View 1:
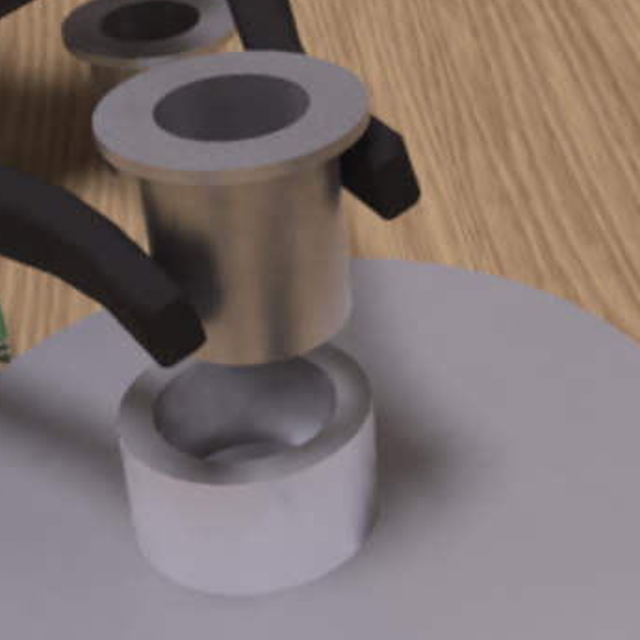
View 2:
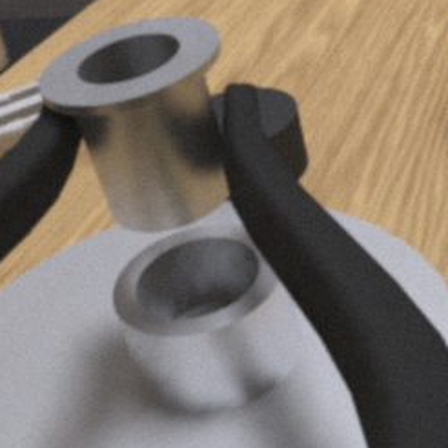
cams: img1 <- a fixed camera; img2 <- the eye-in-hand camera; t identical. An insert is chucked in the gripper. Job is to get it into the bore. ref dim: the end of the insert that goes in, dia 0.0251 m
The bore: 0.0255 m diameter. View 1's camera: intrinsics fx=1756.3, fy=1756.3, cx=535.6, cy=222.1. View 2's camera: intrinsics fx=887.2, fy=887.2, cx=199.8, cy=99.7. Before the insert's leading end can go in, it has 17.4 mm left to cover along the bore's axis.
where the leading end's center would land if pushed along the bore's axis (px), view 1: (268, 416)

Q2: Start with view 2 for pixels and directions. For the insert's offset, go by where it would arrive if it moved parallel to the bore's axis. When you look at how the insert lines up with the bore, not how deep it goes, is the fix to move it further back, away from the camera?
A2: No

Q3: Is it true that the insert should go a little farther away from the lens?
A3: No
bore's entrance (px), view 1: (245, 403)
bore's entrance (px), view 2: (197, 275)
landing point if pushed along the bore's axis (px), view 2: (192, 263)
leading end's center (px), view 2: (171, 192)
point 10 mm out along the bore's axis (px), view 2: (185, 235)
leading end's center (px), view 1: (256, 311)

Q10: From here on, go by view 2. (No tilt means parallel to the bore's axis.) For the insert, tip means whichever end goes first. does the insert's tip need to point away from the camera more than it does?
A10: no

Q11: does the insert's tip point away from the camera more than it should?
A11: yes
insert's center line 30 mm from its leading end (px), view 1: (232, 107)
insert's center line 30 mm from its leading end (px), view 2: (128, 58)
